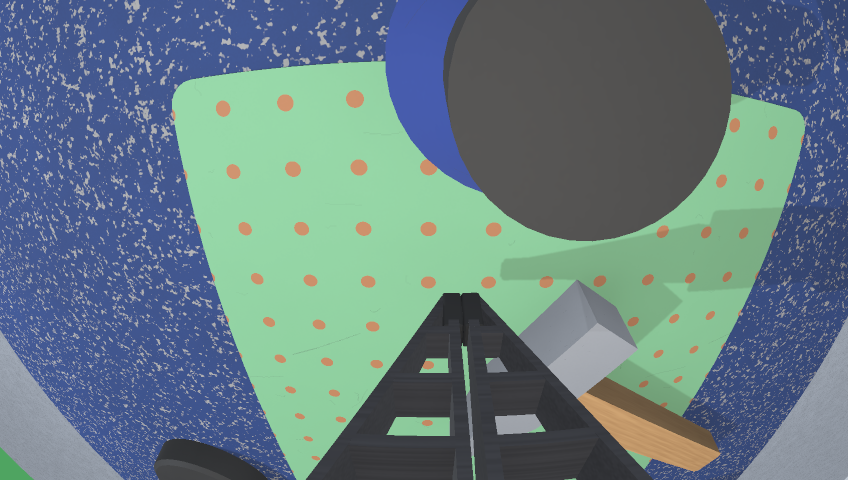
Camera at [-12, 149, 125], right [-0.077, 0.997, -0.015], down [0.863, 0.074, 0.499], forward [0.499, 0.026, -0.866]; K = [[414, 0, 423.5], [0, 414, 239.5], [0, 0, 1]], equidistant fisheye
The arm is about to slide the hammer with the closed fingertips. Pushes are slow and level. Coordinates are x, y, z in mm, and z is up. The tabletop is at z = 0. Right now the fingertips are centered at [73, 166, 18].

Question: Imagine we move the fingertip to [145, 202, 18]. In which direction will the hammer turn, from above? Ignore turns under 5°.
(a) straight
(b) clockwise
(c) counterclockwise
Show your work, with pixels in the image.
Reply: The push goes from [460, 303] to [516, 428].
In the image, it goes mostly down.
The center of mass is at [551, 383]. Projected to the push's height, it's at [554, 393].
The push's line passes left of the center of mass.
Pushing down, left of the center of mass, turns it counterclockwise.
Answer: c
